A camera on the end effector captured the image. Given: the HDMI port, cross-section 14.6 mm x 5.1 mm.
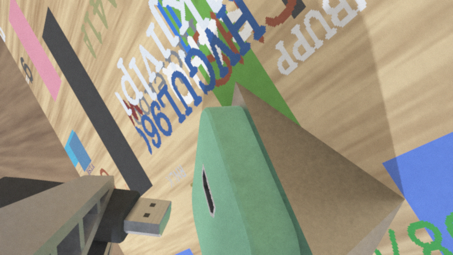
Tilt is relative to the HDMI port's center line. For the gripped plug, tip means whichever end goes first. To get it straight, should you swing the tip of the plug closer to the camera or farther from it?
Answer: farther
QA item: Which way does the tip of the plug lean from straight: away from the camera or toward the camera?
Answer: The tip leans 16° toward the camera.
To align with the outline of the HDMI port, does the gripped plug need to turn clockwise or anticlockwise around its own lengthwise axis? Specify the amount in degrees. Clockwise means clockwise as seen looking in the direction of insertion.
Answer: Clockwise, 26°
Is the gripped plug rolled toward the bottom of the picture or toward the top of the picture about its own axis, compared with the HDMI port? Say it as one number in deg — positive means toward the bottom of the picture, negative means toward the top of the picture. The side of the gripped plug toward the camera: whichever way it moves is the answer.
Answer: -26
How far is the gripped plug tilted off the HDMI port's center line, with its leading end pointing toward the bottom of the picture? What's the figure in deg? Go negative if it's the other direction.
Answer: 12
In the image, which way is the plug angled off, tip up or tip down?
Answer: Tip down
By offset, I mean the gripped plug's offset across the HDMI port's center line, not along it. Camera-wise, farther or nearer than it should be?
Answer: Nearer
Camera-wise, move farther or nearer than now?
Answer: Farther
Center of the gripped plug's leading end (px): (165, 220)
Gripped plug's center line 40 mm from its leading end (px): (13, 202)
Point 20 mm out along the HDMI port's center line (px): (136, 199)
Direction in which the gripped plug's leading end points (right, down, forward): [0.99, 0.10, -0.05]
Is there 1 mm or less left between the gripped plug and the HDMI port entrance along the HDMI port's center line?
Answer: No
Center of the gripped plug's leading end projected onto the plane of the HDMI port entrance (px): (217, 214)
